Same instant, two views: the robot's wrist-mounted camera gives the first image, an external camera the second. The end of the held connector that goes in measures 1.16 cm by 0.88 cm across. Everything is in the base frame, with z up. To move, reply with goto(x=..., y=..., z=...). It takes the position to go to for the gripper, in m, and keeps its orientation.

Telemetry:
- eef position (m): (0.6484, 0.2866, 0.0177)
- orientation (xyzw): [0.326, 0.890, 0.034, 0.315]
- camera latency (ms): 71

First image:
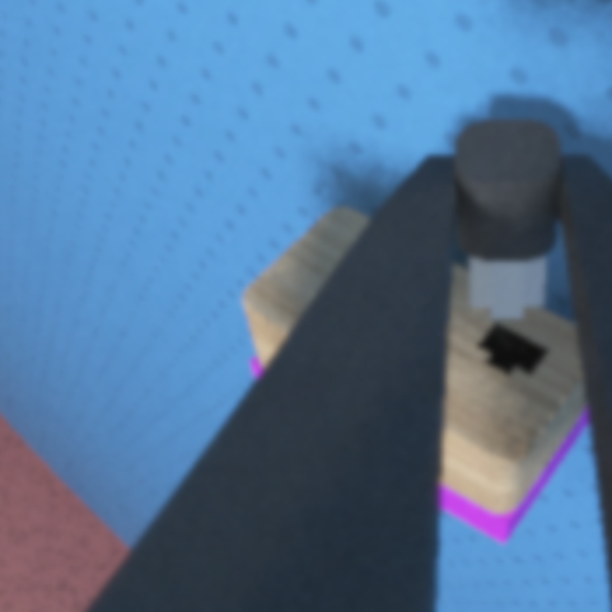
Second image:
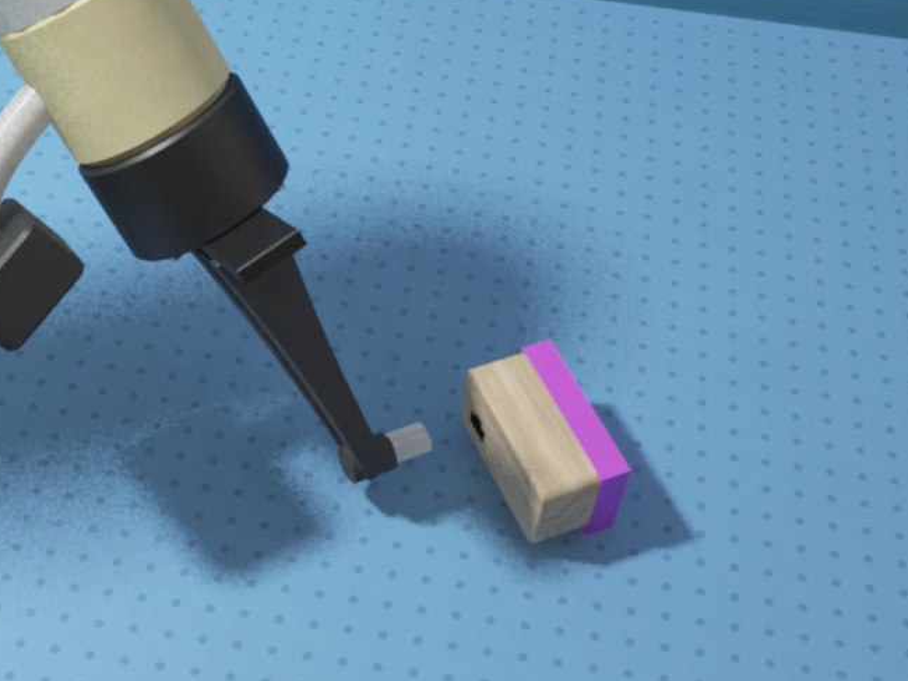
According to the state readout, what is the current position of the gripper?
(0.6484, 0.2866, 0.0177)
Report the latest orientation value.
[0.326, 0.890, 0.034, 0.315]
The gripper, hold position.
goto(x=0.6484, y=0.2866, z=0.0177)
